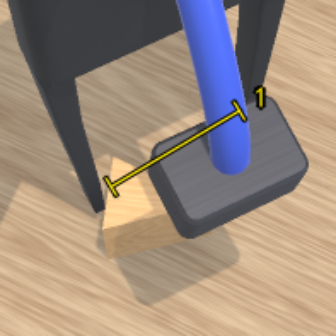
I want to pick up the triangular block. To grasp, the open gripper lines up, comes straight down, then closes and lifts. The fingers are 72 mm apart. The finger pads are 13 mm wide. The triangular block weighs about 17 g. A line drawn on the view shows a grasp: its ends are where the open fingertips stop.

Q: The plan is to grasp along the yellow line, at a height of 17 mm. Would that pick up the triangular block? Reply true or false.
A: false
